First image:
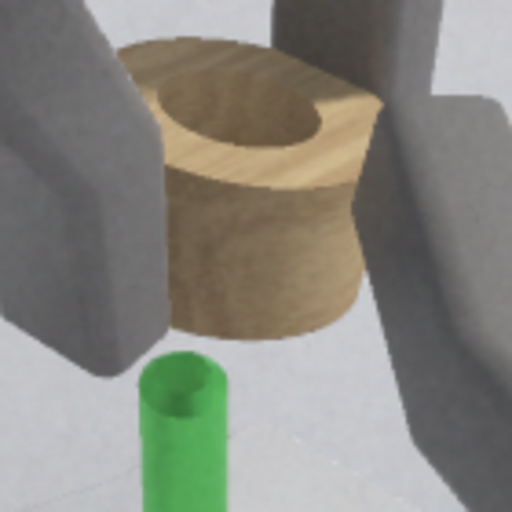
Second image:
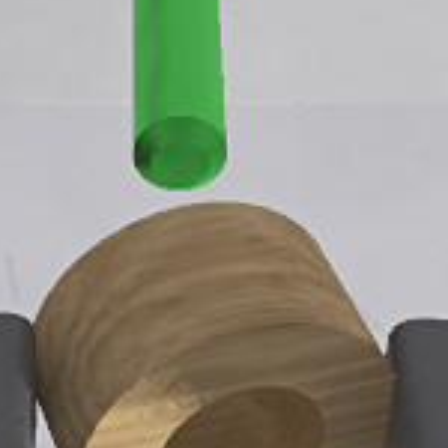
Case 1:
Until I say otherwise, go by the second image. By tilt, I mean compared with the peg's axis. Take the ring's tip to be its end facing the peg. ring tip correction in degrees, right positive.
17

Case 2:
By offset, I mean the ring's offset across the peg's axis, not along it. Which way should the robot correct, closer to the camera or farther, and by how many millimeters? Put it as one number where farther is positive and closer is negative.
-2.9 mm

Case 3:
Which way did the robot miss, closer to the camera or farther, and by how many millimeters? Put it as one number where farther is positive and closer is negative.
+2.9 mm
